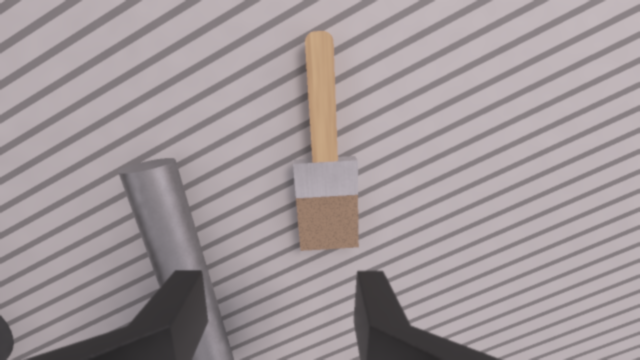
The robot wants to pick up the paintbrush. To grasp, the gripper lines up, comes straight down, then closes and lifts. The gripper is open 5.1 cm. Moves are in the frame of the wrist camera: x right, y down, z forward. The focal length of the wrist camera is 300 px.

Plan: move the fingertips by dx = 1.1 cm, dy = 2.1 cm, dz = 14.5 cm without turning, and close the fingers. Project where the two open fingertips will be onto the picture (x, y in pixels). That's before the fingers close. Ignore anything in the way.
[285, 253] and [347, 253]

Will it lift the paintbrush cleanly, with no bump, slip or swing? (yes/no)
no

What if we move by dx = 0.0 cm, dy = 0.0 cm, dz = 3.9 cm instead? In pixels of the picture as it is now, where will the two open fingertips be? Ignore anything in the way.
[237, 264] and [345, 265]

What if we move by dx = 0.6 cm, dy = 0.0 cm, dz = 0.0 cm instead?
[224, 297] and [373, 297]

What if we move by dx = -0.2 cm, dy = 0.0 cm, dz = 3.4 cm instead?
[230, 268] and [342, 268]

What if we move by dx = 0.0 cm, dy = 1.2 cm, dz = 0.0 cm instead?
[205, 333] and [354, 332]
